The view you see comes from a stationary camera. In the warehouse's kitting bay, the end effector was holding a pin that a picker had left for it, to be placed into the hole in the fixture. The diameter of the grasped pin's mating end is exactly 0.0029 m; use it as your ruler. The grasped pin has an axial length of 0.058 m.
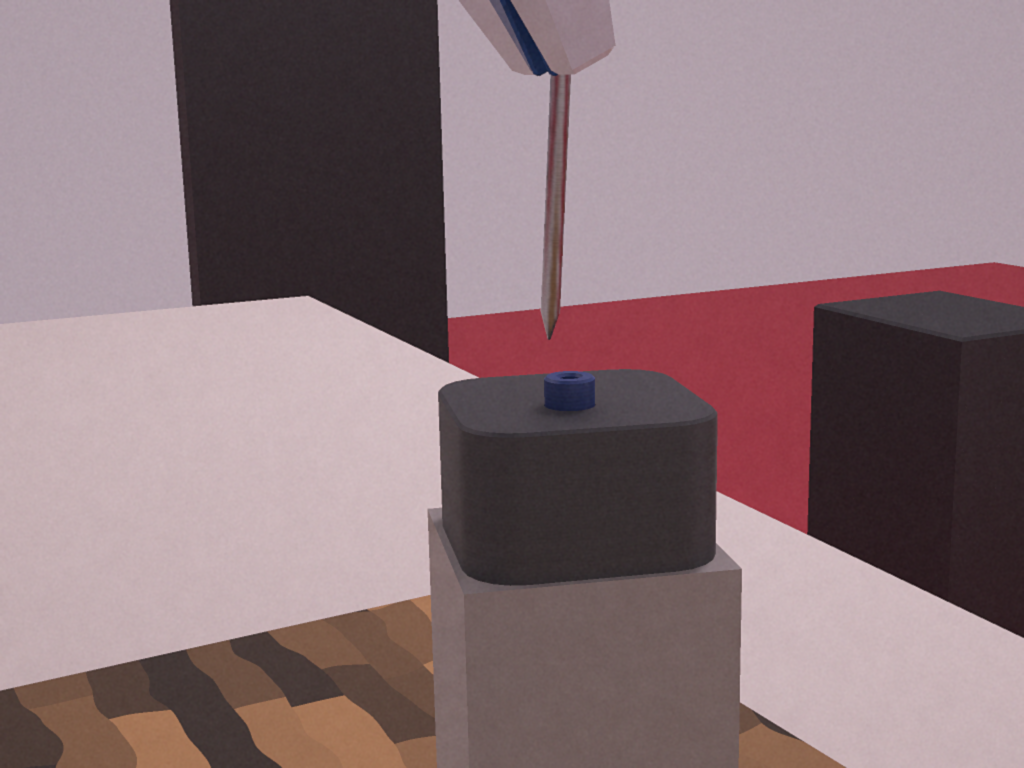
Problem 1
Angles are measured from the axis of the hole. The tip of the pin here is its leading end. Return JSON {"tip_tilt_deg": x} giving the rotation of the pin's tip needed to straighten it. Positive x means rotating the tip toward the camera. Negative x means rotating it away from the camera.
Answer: {"tip_tilt_deg": 8}
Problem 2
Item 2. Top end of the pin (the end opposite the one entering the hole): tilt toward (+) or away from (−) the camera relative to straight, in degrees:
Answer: 8°
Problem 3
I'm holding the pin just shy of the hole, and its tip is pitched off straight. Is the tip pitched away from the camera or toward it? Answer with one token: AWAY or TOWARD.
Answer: AWAY
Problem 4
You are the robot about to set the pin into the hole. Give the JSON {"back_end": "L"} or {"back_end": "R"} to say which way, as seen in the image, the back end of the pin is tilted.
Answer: {"back_end": "R"}
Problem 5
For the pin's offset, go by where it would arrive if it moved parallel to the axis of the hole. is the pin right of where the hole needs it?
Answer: no
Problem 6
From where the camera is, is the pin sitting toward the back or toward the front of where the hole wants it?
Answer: front
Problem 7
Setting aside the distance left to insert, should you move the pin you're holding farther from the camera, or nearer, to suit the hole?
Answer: Farther
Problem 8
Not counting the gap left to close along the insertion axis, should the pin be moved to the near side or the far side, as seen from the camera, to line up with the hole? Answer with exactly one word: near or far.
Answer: far
